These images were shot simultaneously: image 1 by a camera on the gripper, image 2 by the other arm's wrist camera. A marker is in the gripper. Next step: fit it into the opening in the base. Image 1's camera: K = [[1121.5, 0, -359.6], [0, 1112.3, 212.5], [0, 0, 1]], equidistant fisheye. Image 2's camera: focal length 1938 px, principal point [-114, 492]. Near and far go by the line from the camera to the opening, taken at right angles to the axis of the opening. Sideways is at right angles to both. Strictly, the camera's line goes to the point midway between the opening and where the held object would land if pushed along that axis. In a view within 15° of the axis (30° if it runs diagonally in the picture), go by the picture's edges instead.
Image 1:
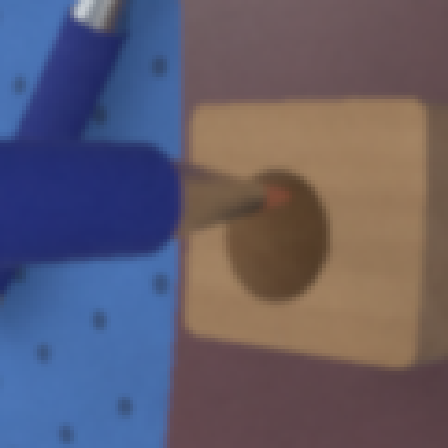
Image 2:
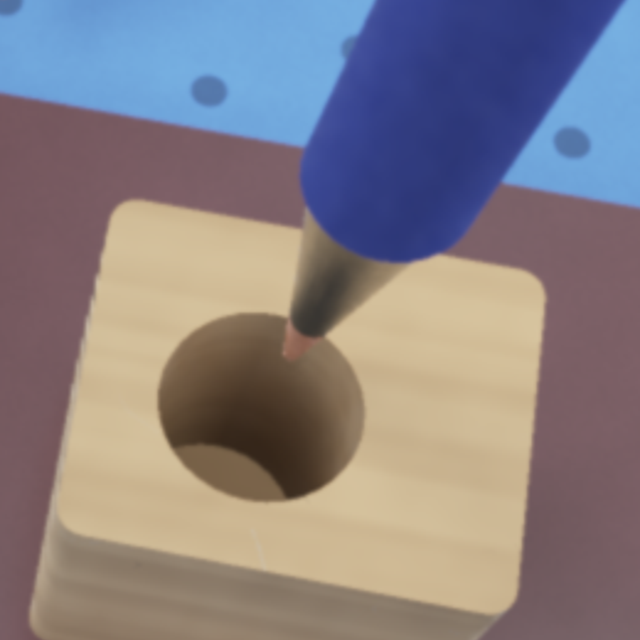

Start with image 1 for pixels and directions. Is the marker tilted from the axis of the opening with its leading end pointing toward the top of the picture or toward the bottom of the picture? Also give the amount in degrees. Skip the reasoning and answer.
up, 1.3 degrees

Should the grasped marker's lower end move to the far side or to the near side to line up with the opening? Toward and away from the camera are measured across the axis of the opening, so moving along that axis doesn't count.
far side

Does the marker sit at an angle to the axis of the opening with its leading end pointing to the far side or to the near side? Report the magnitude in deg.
far side, 1.8 degrees
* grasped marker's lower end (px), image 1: [287, 196]
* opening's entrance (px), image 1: [275, 235]
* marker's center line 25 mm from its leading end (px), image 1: [193, 198]
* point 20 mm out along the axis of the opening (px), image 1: [198, 237]
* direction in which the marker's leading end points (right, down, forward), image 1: [0.91, -0.02, 0.40]
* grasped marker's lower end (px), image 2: [291, 353]
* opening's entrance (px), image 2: [261, 405]
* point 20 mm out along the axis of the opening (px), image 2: [300, 320]
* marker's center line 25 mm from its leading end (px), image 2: [353, 245]
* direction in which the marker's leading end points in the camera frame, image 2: [-0.03, 0.33, 0.94]
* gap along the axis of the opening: 0.2 mm
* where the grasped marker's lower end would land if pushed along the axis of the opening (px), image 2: [290, 354]
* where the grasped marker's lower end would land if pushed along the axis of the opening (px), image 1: [288, 196]
